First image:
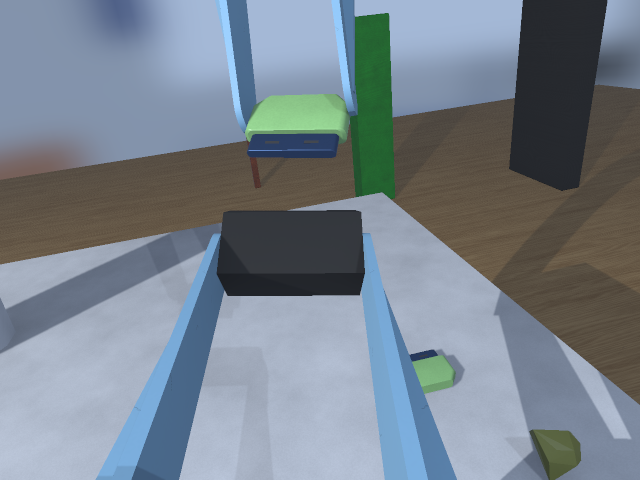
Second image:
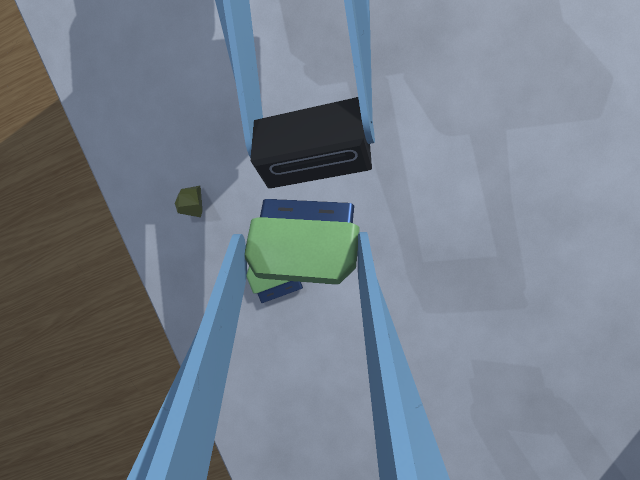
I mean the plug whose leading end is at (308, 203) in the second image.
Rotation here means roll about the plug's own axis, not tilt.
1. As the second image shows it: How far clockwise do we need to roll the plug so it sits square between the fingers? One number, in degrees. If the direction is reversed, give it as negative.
6

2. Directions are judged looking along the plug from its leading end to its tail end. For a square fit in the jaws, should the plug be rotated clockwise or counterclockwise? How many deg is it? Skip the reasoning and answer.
Counterclockwise, 6 degrees
